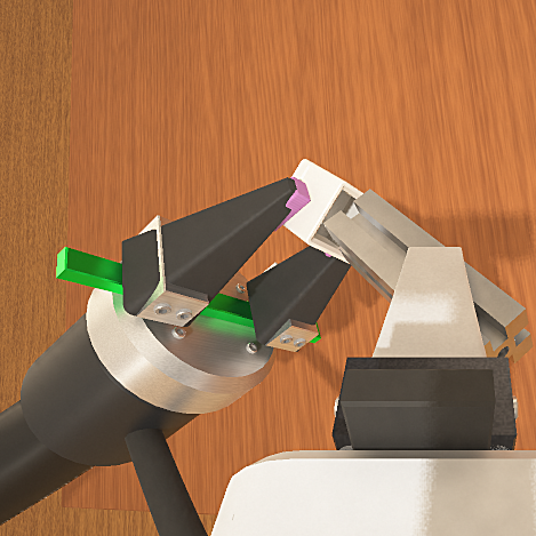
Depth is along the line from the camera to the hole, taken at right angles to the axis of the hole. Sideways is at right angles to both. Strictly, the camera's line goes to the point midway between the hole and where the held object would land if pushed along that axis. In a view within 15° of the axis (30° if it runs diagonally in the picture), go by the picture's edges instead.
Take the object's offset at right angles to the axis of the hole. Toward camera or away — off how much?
6 mm toward the camera.
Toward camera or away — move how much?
6 mm away from the camera.
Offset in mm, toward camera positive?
6 mm
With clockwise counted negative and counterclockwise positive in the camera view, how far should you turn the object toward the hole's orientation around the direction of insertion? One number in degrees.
+24°
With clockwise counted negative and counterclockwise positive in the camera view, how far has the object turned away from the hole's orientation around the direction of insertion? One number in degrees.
-24°
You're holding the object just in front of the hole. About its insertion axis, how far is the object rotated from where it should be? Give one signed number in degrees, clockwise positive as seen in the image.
+24°
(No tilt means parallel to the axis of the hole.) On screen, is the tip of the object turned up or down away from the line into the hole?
up
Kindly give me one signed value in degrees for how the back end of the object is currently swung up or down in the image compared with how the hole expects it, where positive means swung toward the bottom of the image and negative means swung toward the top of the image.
+6°
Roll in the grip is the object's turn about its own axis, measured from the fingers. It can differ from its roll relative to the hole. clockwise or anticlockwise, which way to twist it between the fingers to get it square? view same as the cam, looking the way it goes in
clockwise
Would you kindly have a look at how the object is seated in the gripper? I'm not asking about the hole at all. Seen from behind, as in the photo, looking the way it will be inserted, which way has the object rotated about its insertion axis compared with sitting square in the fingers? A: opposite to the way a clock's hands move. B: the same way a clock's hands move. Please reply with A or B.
A
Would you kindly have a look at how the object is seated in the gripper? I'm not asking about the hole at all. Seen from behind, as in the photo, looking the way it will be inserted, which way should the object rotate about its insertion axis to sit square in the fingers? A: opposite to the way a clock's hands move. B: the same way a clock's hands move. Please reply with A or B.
B
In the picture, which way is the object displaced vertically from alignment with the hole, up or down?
Up
